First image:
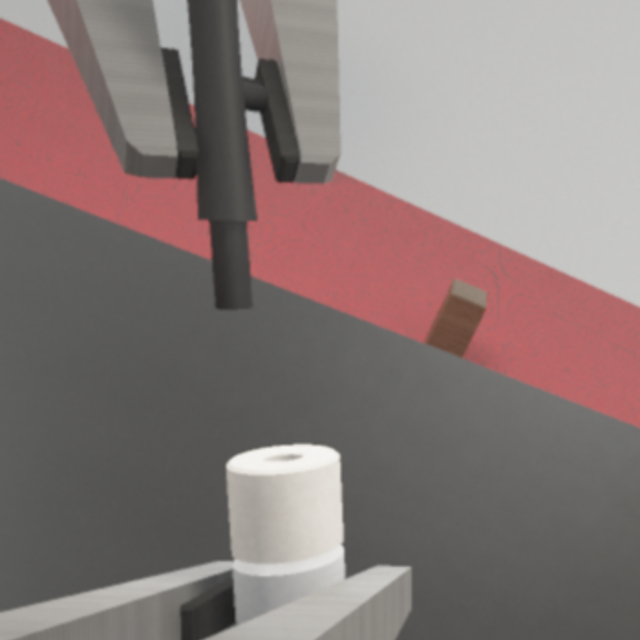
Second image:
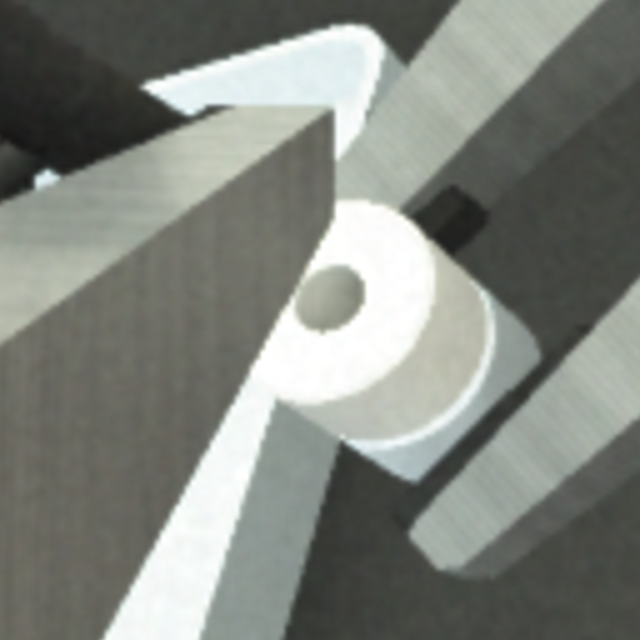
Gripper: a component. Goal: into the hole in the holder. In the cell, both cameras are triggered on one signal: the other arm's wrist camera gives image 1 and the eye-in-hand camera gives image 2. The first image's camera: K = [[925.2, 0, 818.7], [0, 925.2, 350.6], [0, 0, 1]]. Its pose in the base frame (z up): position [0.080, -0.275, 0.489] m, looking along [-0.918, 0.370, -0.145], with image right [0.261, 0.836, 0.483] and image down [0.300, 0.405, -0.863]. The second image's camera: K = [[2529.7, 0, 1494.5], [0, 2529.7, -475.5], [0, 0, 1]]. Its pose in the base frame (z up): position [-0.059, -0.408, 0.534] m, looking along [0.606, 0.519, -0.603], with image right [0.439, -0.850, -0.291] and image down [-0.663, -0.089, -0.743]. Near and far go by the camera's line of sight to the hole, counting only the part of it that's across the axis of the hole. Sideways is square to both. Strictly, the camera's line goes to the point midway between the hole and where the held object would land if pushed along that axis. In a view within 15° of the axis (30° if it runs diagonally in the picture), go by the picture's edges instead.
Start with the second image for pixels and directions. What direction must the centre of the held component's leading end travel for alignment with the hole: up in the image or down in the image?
up

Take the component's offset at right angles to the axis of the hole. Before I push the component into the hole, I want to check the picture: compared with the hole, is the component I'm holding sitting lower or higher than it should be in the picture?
lower

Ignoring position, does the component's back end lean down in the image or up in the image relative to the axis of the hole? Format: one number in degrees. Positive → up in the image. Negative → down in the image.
-2

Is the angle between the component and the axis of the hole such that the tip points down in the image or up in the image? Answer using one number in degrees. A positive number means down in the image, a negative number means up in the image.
-2
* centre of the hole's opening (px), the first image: (284, 457)
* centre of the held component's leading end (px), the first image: (234, 308)
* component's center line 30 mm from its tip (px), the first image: (214, 27)
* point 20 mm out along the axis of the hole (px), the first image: (274, 283)
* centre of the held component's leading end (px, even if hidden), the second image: (273, 248)
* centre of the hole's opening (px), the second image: (329, 298)
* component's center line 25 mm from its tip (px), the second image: (50, 97)
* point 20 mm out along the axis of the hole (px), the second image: (189, 190)
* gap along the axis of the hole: 17 mm
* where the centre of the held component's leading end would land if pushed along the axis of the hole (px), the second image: (386, 335)
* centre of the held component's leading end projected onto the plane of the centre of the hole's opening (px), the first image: (243, 458)
